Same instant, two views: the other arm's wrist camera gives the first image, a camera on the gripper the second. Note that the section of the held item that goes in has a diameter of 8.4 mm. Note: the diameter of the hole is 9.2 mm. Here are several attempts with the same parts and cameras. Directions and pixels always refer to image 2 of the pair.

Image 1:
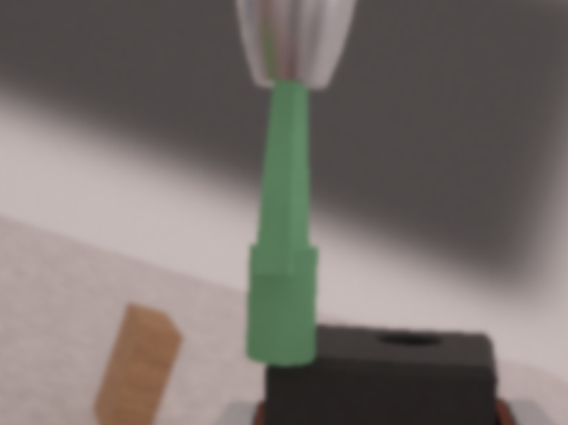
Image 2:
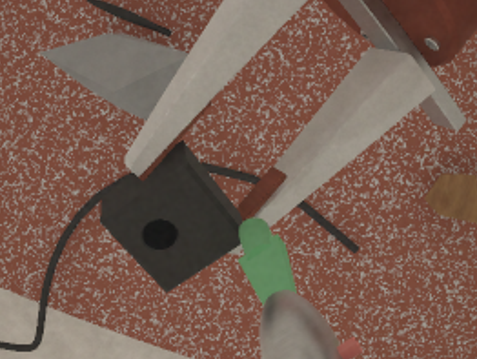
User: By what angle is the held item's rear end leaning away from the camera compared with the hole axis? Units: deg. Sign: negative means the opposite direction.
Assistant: 0

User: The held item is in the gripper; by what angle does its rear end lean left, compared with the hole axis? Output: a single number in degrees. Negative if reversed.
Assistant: 0

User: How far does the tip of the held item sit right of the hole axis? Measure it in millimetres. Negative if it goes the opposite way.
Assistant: 24.4

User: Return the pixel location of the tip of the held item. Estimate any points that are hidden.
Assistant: (253, 230)

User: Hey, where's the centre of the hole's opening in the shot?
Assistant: (159, 235)

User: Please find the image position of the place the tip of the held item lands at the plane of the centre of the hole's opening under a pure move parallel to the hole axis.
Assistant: (253, 230)

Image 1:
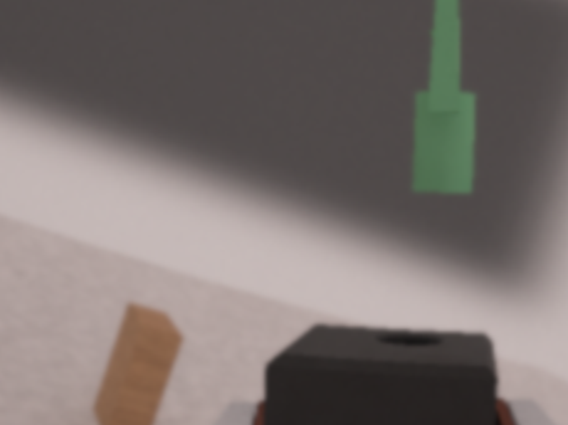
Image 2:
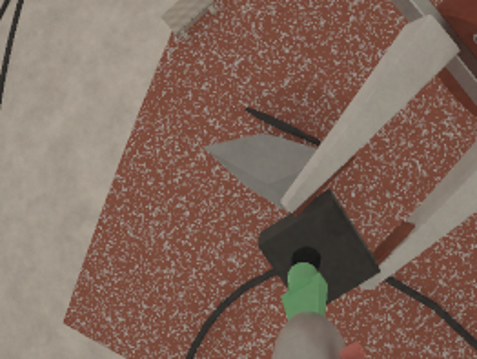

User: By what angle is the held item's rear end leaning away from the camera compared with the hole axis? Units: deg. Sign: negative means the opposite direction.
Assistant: 0

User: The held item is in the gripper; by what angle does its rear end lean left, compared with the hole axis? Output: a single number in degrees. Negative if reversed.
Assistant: 0

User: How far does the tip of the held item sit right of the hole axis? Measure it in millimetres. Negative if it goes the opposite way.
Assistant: -1.4

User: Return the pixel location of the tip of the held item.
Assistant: (303, 275)

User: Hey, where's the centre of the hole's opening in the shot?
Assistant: (306, 261)

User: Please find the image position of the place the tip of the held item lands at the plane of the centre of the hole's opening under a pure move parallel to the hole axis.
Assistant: (300, 251)

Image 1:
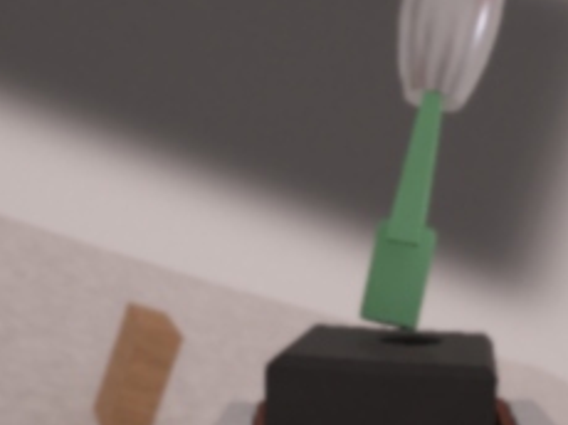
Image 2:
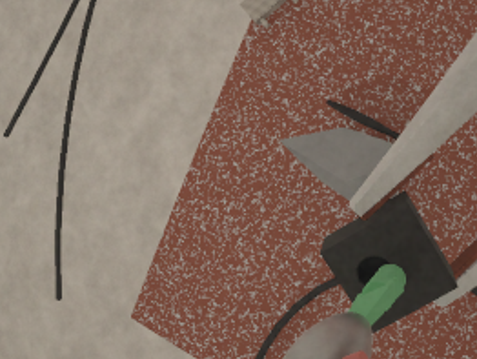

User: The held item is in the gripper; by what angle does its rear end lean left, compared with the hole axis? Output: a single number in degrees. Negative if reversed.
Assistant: 16

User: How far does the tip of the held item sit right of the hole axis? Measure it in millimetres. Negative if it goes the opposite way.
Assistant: 4.9

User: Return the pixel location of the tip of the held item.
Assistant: (391, 277)

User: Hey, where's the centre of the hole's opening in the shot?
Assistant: (373, 272)

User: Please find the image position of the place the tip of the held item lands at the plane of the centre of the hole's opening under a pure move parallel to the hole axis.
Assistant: (391, 274)

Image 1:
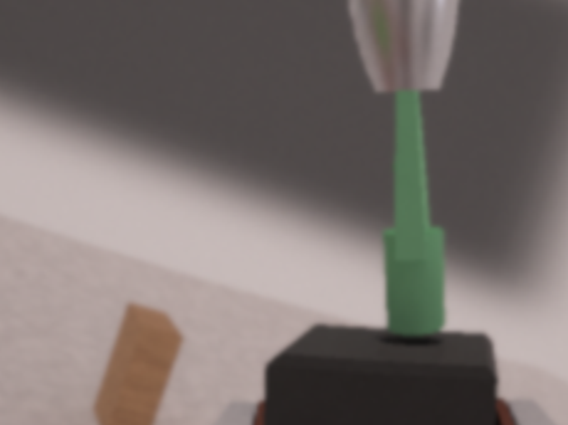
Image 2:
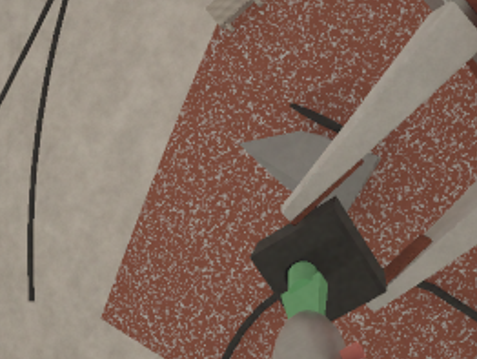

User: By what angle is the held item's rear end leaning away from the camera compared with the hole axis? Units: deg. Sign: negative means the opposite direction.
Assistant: -2

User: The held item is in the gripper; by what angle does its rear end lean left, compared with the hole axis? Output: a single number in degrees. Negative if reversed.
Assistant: -7

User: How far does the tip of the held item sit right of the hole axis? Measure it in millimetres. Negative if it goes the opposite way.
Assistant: 0.1

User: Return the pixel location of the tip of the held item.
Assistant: (303, 274)

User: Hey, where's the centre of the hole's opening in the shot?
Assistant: (302, 276)

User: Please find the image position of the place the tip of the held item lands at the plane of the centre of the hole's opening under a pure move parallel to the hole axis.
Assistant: (303, 272)

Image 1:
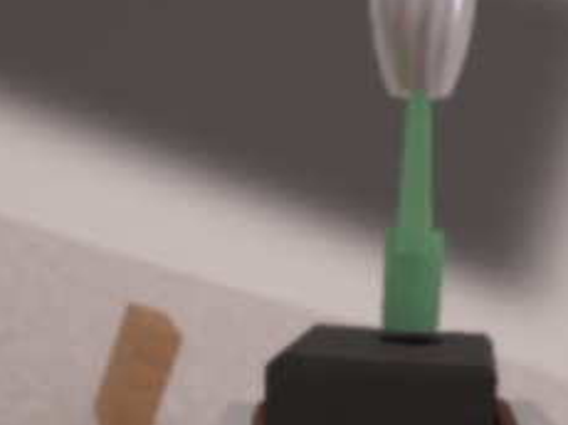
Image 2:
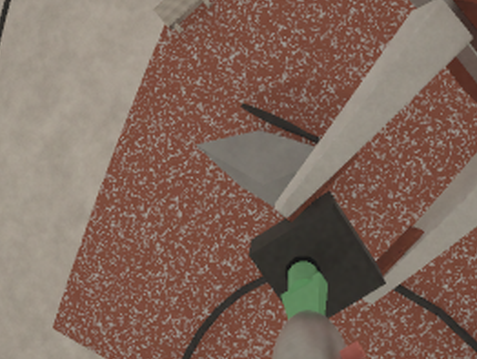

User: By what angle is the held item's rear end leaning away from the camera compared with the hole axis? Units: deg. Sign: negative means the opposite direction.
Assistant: 0

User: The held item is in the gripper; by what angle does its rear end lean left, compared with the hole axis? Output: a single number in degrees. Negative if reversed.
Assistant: 0

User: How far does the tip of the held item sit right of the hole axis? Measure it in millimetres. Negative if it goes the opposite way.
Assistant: 0.0

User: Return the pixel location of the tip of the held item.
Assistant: (303, 274)

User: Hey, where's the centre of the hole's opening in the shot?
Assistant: (302, 272)

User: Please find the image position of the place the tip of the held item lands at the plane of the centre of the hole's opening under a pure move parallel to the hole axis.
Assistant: (302, 272)
